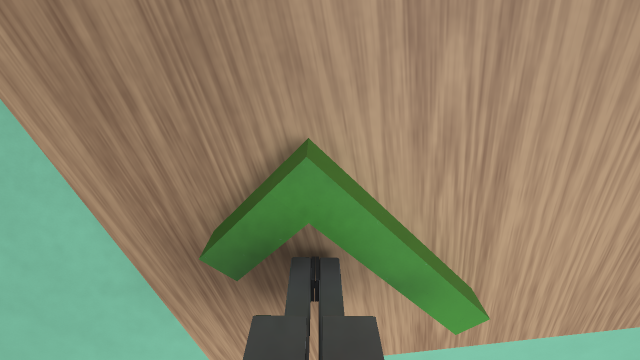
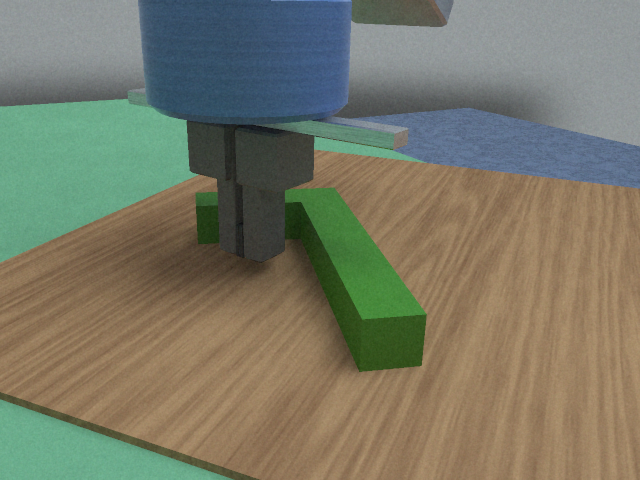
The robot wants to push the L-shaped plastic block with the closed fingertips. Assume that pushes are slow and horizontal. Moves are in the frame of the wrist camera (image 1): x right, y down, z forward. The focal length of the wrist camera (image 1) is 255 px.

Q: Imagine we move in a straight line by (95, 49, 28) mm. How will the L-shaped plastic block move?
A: It slides along with almost no turn.
